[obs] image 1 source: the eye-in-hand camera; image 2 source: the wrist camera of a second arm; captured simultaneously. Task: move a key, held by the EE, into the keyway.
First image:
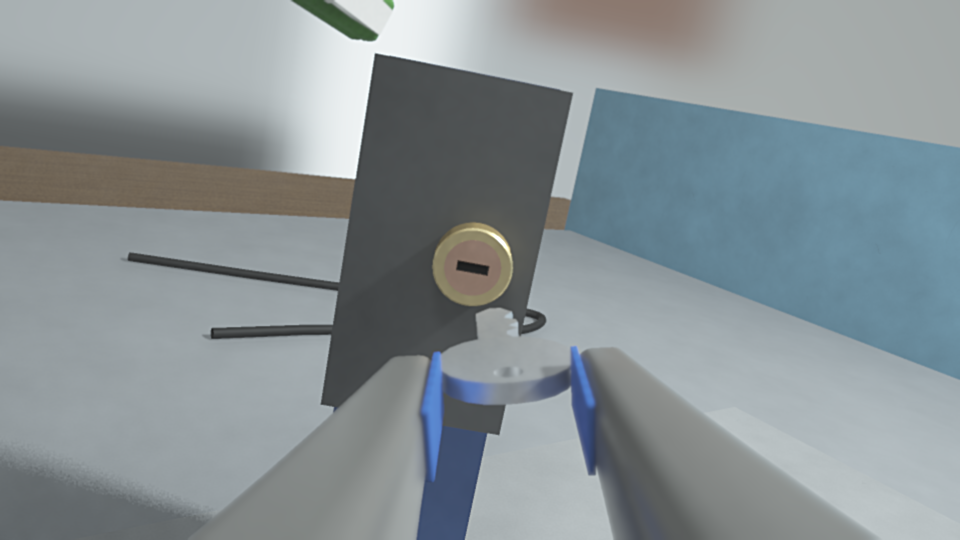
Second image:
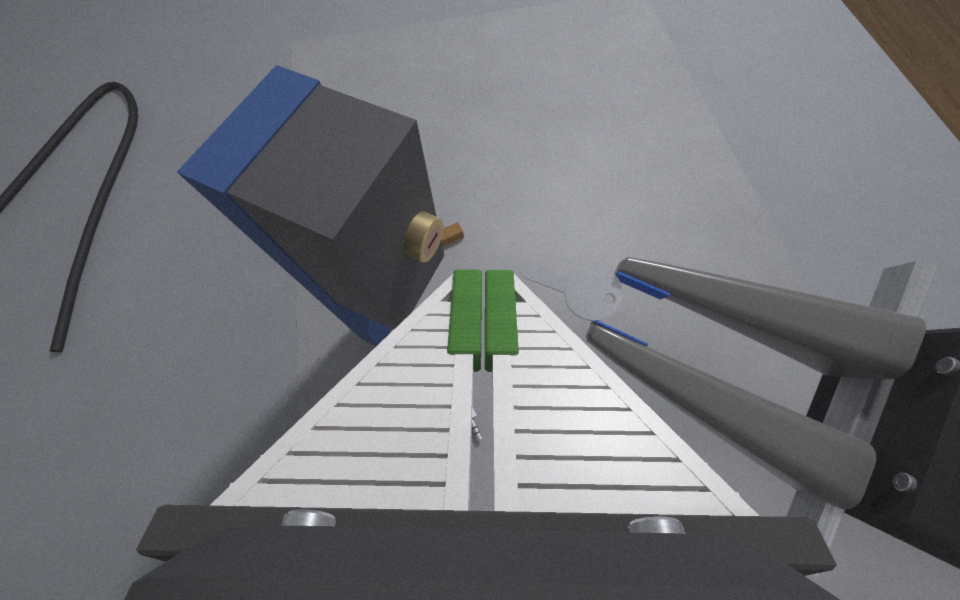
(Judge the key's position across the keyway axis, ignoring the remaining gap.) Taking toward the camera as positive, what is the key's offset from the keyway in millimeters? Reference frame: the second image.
-1.2 mm
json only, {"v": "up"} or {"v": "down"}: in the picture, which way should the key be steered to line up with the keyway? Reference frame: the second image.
{"v": "down"}
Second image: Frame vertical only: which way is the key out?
Toward the top
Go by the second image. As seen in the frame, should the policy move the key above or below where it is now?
Below
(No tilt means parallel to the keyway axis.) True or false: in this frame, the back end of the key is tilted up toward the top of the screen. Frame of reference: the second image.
True
